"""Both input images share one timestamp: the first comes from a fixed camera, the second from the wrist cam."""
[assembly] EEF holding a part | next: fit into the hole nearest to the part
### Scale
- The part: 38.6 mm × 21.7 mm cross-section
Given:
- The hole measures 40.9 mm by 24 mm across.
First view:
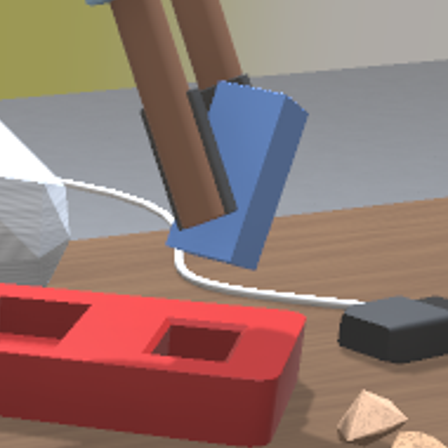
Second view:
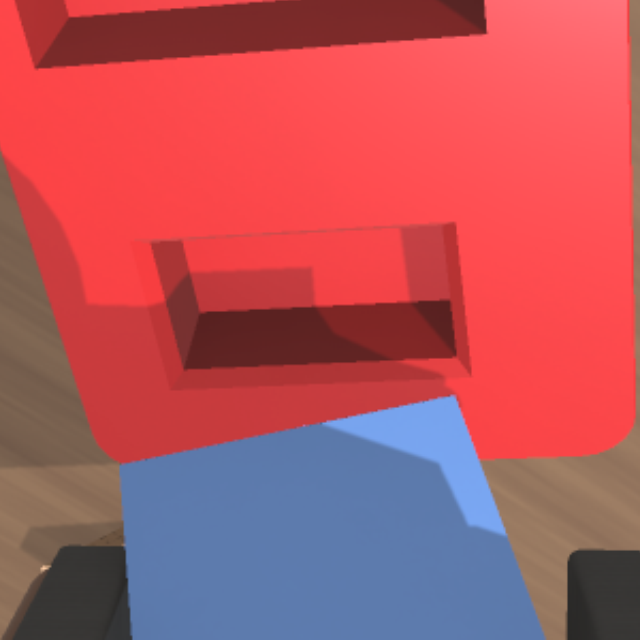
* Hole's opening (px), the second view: [304, 310]
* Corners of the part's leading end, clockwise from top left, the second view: [119, 463], [454, 394], [442, 500], [137, 570]
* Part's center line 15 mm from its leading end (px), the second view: [320, 608]
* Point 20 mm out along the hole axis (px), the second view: [286, 423]
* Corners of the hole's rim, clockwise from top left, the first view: [171, 319], [242, 326], [222, 360], [148, 352]
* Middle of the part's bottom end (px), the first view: [211, 258]
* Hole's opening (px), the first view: [196, 338]
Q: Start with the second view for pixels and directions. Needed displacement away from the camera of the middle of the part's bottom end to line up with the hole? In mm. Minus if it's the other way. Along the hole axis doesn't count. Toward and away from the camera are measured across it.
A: -1.2
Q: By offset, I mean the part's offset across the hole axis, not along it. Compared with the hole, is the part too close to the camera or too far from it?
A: Too far
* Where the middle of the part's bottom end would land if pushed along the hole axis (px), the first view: [202, 338]
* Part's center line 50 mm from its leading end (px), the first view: [261, 108]
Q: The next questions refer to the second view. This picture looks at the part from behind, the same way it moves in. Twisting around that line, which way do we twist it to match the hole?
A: Counterclockwise.
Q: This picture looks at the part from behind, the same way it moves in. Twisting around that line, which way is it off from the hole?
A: Clockwise.
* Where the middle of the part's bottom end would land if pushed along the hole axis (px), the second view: [317, 319]
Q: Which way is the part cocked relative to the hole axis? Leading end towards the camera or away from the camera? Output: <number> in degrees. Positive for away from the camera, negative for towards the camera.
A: -5.2
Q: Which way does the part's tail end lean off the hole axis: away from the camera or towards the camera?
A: Away
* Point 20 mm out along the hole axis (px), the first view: [202, 281]
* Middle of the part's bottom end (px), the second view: [293, 483]
